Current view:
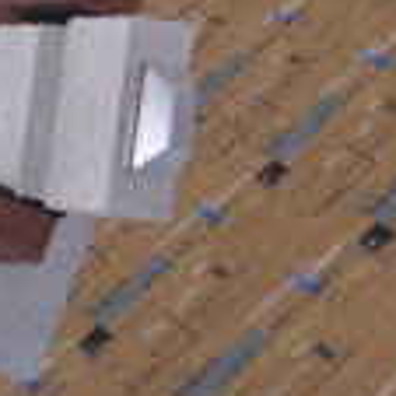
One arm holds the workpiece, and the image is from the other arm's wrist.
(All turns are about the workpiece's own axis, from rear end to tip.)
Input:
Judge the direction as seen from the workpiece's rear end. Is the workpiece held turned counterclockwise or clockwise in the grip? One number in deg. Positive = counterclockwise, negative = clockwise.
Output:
-15

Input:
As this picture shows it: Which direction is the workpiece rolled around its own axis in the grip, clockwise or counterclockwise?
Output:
Counterclockwise
